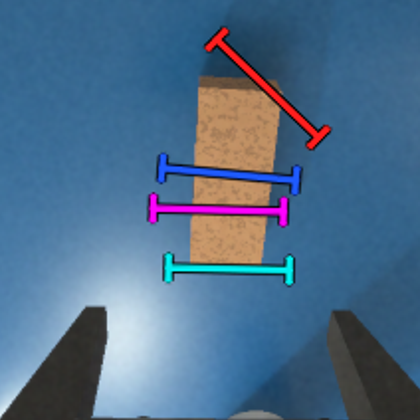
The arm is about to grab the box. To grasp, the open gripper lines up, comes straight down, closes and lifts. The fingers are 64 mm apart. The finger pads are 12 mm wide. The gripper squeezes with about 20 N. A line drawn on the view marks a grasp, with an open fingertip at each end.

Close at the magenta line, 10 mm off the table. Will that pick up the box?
Yes.
